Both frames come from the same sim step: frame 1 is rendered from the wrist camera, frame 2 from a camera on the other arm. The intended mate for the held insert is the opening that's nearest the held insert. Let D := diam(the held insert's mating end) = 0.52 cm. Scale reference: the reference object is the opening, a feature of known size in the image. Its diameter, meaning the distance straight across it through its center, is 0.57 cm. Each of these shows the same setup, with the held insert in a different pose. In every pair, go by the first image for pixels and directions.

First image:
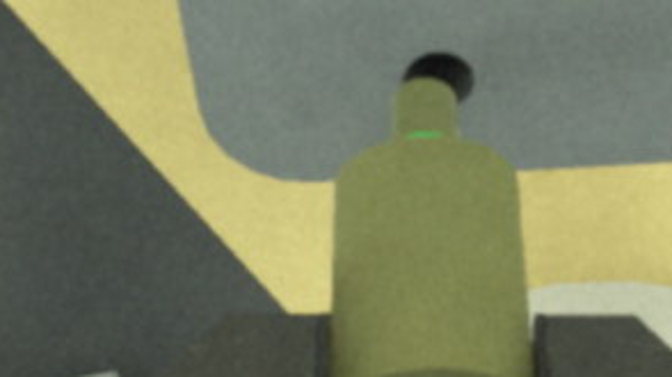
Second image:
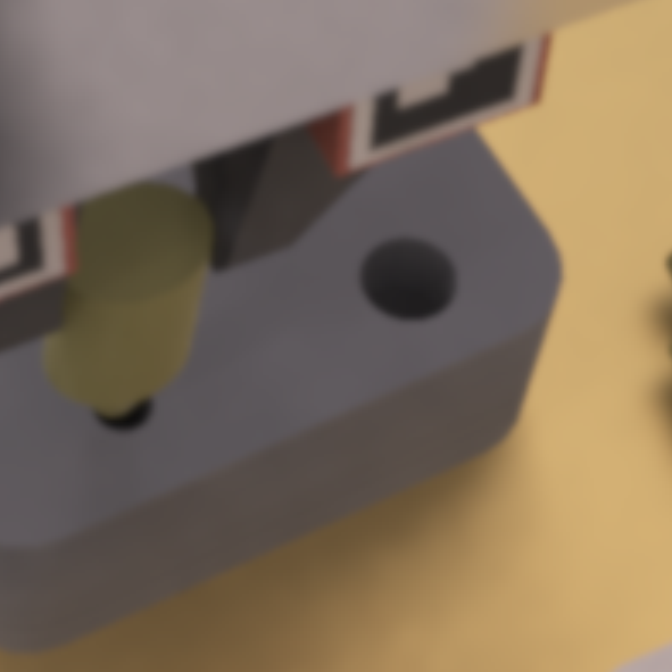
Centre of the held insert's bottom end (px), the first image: [423, 101]
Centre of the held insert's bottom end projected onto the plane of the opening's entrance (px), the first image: [423, 78]

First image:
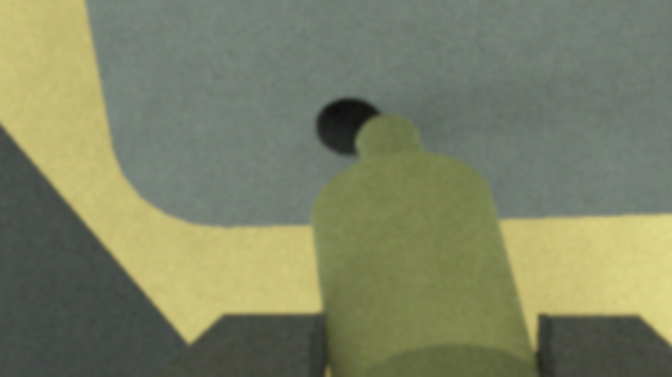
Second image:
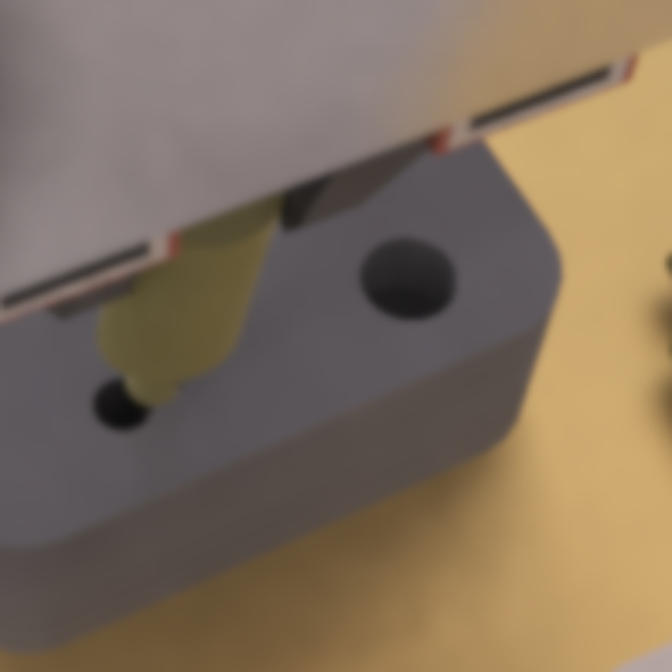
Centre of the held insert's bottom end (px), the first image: [388, 139]
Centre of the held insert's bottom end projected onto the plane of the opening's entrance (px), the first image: [388, 127]

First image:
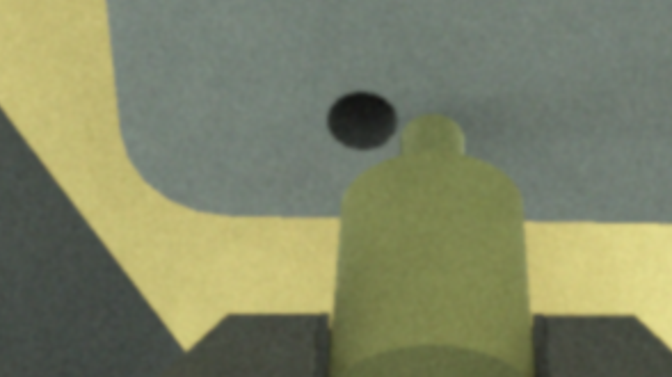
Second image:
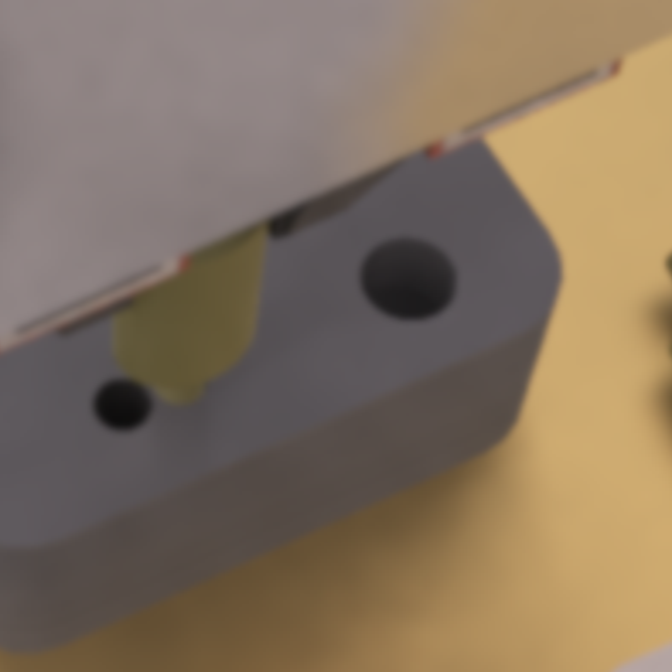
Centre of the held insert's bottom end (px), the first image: [432, 138]
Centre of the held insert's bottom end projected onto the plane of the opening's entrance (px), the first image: [432, 130]
